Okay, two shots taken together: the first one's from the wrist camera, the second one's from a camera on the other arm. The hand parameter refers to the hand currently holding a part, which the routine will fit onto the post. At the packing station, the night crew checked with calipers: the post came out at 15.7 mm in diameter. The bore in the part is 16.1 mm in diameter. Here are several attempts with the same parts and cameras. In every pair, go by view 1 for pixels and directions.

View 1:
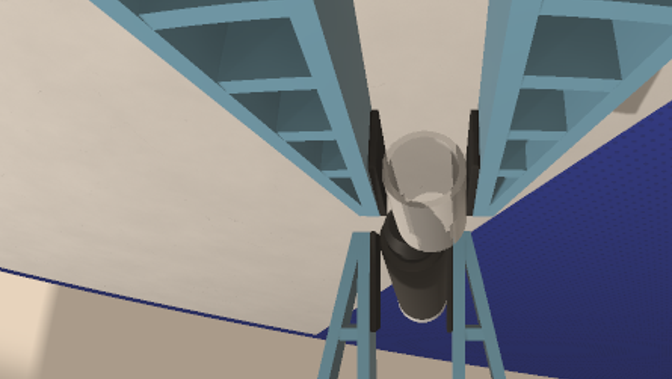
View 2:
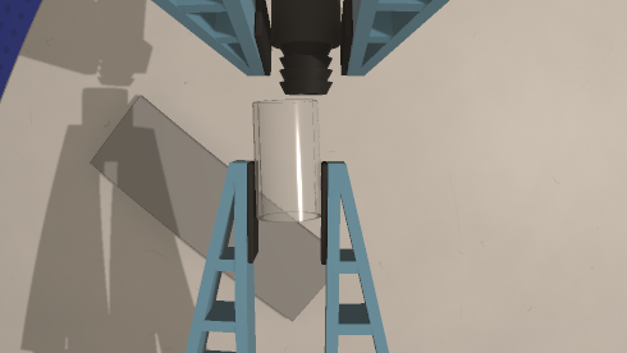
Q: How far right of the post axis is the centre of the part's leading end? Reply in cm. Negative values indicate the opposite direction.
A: 0.60

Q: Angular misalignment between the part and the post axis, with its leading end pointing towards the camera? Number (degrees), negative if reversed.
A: 0

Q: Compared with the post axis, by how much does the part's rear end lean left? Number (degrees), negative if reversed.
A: 2
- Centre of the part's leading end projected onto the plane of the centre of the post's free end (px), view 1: (432, 221)

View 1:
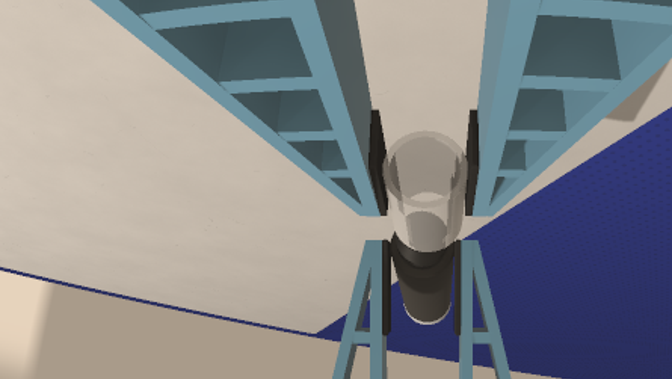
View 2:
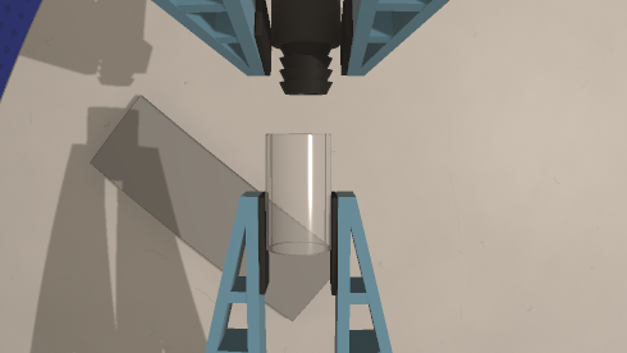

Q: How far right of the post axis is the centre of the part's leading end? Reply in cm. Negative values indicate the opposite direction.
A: 0.21

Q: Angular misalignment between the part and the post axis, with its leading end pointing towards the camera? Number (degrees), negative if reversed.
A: 0

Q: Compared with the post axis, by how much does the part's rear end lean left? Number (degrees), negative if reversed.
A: 0
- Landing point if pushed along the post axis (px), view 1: (428, 232)

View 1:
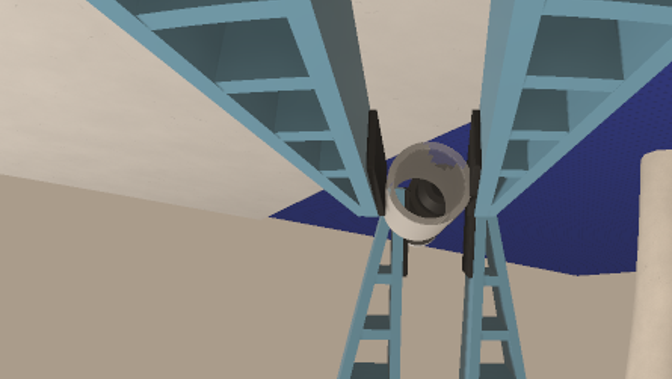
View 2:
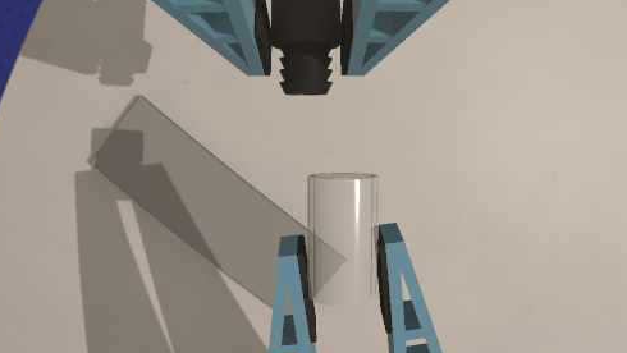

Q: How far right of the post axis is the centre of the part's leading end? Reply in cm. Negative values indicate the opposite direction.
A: -1.04

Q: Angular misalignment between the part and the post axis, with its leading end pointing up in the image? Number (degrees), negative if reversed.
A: 0

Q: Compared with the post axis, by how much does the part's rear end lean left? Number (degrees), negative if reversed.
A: 0
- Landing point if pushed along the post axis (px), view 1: (410, 218)

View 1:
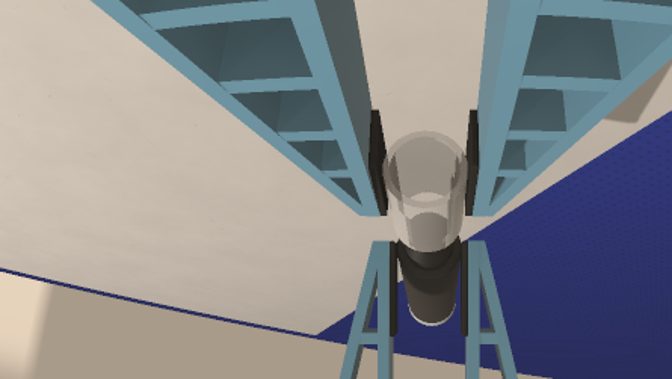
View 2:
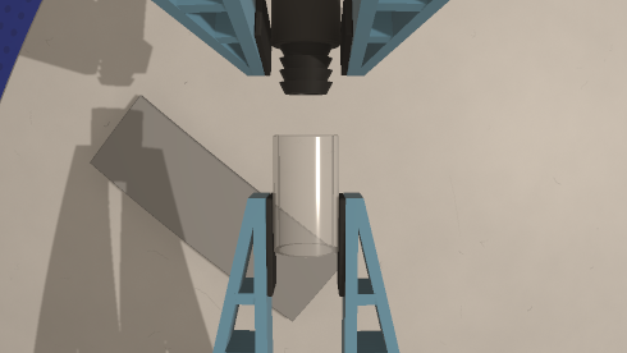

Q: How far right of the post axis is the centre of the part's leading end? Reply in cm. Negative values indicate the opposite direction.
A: 0.00

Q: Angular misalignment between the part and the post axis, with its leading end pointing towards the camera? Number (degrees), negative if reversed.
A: 0

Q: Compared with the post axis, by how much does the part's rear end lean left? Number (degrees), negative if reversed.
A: 0
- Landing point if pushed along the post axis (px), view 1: (428, 233)

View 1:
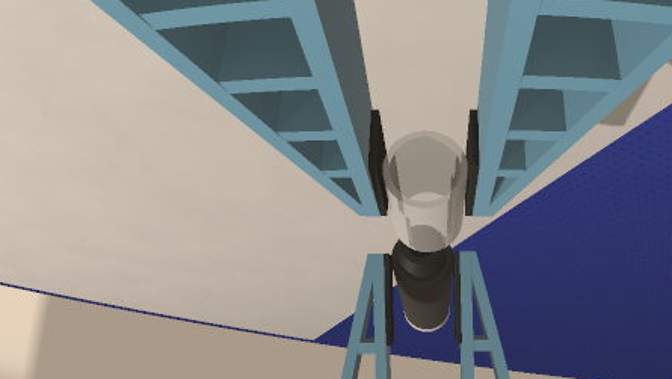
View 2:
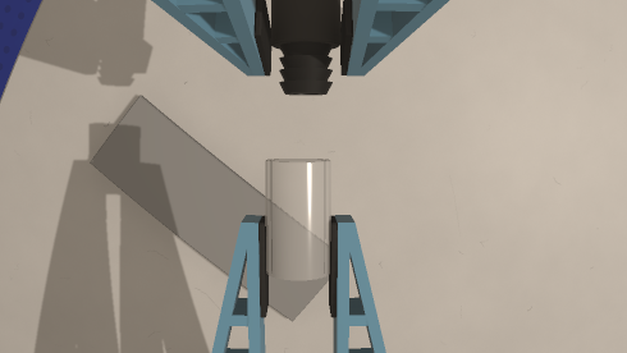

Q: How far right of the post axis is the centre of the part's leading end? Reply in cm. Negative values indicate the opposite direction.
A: 0.24

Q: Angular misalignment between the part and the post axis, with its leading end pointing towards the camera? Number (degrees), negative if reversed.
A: 0

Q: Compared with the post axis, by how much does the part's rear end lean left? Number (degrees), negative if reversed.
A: 0
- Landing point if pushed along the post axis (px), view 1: (428, 240)
